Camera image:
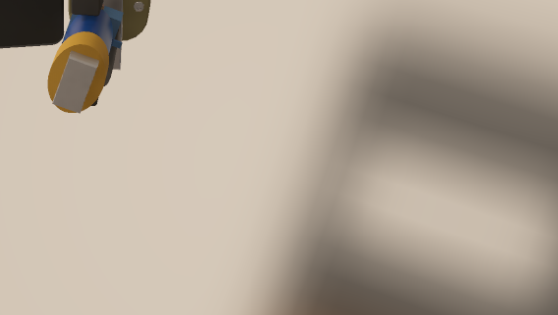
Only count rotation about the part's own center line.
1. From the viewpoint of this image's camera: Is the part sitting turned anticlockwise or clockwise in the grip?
clockwise
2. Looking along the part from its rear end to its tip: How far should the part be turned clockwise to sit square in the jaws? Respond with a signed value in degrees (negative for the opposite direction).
+17
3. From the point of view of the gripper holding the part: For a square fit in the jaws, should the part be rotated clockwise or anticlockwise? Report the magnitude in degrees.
clockwise, 17 degrees
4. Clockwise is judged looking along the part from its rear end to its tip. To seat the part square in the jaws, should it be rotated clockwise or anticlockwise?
clockwise
